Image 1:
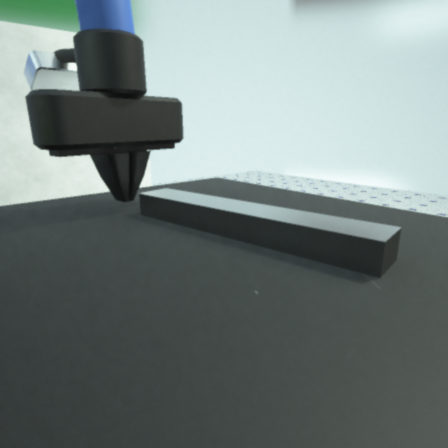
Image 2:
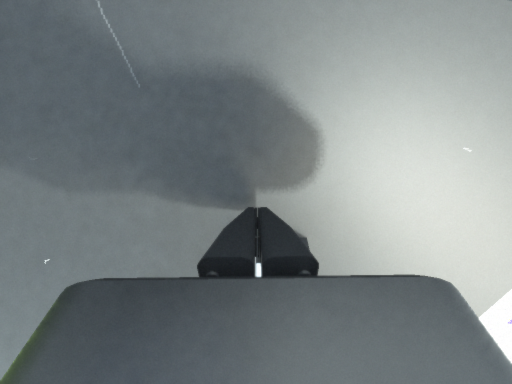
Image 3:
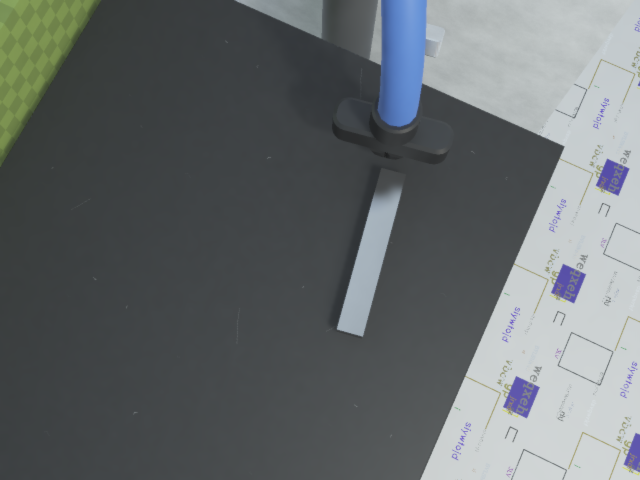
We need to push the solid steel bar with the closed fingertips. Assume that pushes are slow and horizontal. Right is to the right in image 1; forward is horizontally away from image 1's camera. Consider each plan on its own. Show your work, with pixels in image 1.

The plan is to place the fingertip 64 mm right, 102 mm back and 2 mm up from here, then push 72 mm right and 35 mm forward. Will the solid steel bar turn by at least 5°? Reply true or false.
Center of mass: [241, 219]
Path: [172, 227] to [266, 214]
Looking along the push, its line passes 1 mm right of the center of mass.
That leaves almost no lever to turn it.
Answer: false

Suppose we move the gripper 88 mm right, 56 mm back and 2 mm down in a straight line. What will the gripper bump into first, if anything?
Path of the gripper's tip: [124, 200] to [209, 216]
Height above the table: 10 mm to 8 mm
After 16 mm, a finger hits the solid steel bar at [148, 191].
Answer: The solid steel bar
